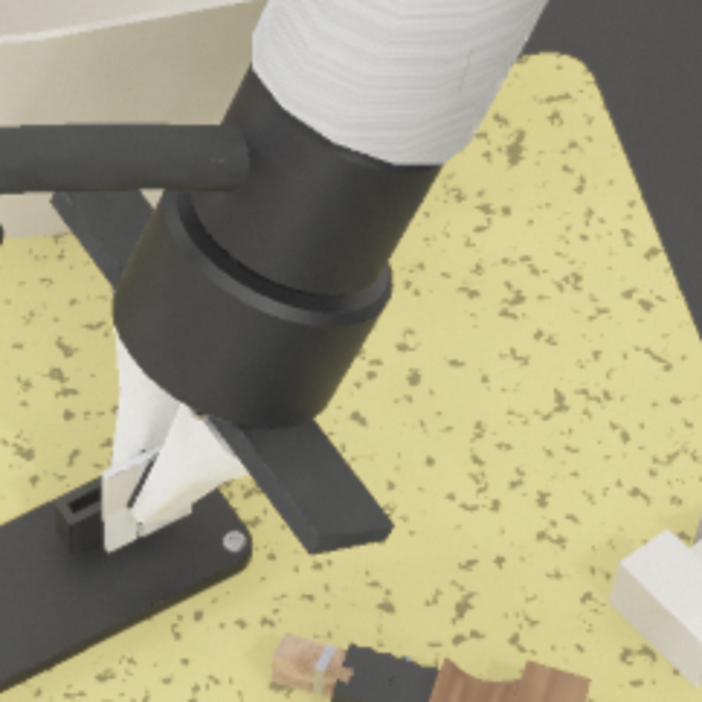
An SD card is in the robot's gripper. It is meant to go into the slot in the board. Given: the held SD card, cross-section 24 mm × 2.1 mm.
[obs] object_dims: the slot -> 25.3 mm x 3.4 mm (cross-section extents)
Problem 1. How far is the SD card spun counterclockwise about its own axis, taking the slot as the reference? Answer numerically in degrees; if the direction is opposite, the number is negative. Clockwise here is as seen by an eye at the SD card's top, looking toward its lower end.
0
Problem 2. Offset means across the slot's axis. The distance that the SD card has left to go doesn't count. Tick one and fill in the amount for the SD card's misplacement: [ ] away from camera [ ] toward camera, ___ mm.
Toward camera, 13.6 mm
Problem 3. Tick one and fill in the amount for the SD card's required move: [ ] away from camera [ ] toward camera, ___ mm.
Away from camera, 13.6 mm
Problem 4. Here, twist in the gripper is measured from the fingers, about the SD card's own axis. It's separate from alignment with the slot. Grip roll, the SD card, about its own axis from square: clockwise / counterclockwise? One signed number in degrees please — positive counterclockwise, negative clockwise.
0
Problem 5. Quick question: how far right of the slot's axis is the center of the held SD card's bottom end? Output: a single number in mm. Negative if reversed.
8.3
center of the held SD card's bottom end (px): [148, 529]
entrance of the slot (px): [114, 486]
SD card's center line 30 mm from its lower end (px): [147, 459]
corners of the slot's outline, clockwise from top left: [67, 502], [154, 460], [160, 469], [74, 512]
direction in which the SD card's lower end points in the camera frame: [0.03, 0.56, 0.83]
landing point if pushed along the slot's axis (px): [148, 530]
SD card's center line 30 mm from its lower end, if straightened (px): [147, 461]
